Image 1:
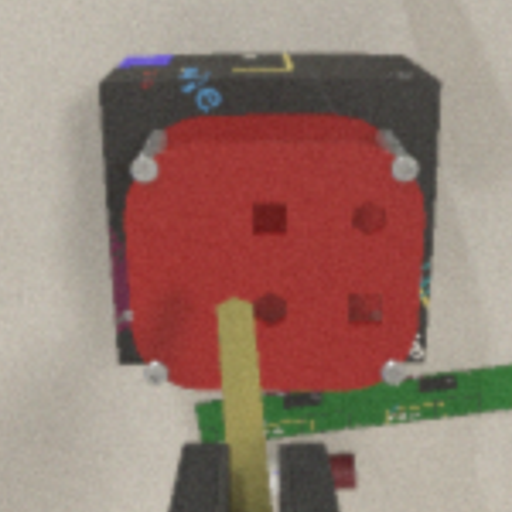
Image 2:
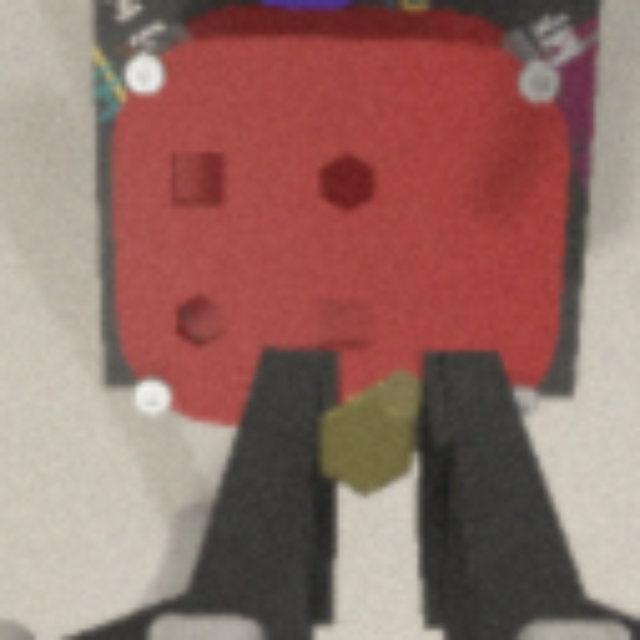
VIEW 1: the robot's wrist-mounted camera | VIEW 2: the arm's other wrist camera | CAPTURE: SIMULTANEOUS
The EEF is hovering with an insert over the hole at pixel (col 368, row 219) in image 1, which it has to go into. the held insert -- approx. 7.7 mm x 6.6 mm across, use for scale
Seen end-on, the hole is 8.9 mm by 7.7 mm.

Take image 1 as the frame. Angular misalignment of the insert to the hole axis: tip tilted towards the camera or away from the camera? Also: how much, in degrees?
Towards, 21.2°
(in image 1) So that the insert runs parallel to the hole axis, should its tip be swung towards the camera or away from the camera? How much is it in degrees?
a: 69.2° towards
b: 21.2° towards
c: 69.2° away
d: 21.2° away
d
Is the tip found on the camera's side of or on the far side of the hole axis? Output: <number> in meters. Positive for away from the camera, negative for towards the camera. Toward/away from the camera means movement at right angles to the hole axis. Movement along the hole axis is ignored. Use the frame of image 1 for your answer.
0.000
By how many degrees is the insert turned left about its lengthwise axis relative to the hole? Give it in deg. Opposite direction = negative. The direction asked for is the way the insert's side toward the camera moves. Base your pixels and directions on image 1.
0.0
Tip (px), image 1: (234, 311)
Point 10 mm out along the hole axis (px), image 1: (373, 231)
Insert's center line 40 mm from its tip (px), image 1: (248, 475)
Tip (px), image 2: (401, 398)
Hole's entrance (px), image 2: (199, 321)
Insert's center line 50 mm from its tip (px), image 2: (383, 422)
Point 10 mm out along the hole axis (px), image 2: (192, 344)
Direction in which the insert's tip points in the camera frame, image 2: [0.05, 0.09, 0.99]
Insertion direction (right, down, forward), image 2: [-0.01, -0.27, 0.96]
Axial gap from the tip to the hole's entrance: 0.043 m
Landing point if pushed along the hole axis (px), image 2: (394, 289)
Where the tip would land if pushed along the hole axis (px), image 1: (237, 243)
